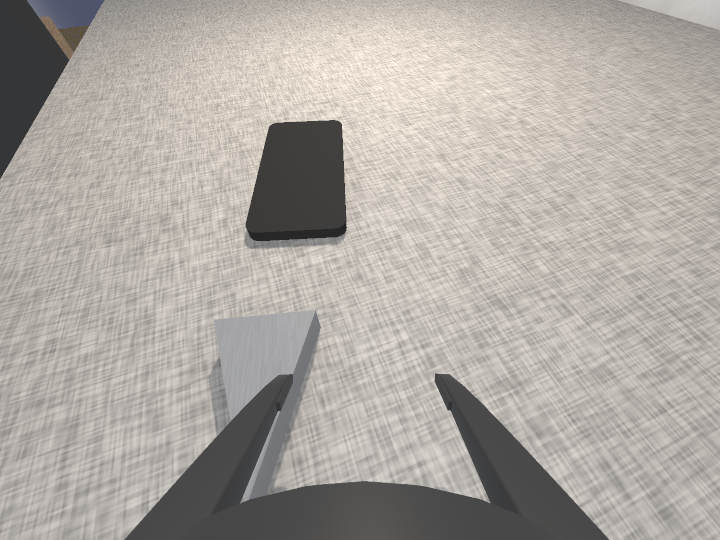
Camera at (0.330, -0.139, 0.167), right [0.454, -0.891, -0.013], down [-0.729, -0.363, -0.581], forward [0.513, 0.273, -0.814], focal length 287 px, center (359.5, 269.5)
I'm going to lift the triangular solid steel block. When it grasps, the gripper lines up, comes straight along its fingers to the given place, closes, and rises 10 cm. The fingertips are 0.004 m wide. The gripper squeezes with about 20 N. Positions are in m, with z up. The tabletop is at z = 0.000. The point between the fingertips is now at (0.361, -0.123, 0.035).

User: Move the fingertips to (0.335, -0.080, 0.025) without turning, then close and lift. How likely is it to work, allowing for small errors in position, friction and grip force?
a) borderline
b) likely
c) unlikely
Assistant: c

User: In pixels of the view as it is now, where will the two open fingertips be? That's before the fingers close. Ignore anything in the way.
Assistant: (191, 392) and (324, 391)
